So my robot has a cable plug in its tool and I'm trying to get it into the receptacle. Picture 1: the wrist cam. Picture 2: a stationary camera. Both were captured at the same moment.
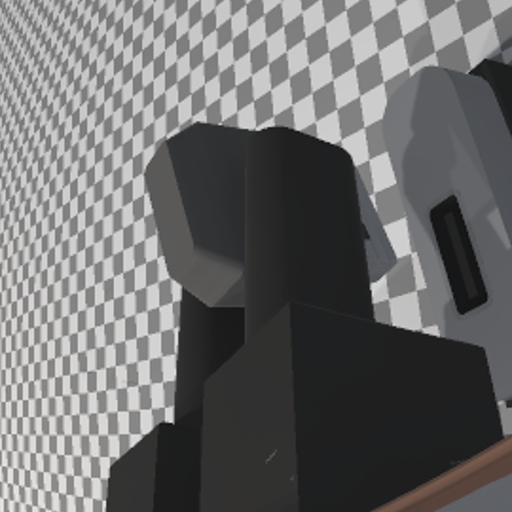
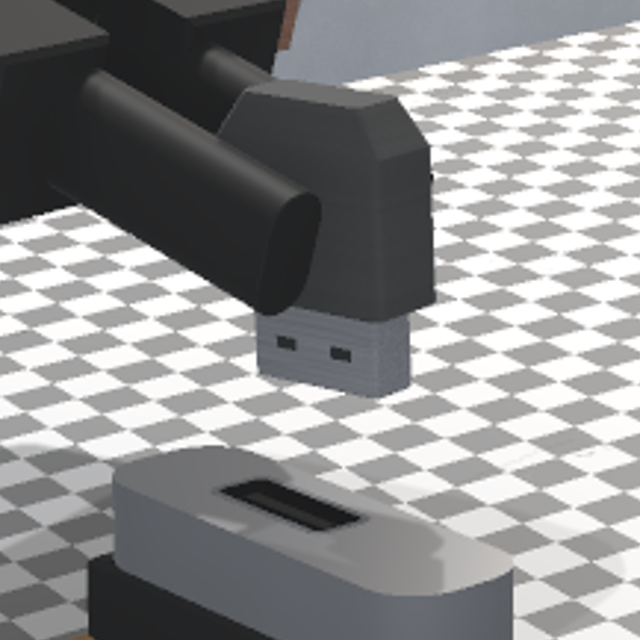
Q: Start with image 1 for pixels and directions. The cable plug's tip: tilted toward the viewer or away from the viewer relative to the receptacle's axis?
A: Away
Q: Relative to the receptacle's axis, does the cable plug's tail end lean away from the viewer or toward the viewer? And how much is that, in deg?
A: Toward, 2.1°
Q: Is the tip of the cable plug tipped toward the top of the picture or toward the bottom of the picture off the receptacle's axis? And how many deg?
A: Up, 0.7°
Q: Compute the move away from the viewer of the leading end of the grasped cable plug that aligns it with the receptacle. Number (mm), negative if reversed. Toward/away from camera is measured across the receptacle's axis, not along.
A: -5
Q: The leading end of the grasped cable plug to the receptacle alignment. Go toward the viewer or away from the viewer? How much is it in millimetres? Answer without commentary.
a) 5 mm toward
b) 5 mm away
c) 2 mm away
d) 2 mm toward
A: a
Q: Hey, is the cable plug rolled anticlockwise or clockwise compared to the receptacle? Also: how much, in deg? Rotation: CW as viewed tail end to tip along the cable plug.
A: Anticlockwise, 9.7°
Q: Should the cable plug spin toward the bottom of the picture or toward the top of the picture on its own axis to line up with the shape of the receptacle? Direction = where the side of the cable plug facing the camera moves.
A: Down
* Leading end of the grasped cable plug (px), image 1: (364, 222)
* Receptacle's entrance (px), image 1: (457, 254)
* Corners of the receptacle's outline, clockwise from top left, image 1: (427, 211), (455, 192), (489, 300), (459, 317)
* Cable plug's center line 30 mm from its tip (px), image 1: (215, 212)
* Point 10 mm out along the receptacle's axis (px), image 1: (418, 253)
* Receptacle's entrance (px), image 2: (289, 504)
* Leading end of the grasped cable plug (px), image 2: (334, 380)
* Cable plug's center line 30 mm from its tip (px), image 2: (323, 155)
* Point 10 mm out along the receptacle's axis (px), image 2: (288, 433)
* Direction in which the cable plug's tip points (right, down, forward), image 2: [0.00, 0.96, 0.29]
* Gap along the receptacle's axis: 19 mm
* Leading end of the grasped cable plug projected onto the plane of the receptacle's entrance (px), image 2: (335, 514)
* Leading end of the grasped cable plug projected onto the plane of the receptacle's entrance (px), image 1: (439, 226)
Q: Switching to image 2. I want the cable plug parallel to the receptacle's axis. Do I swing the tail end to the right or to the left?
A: Right
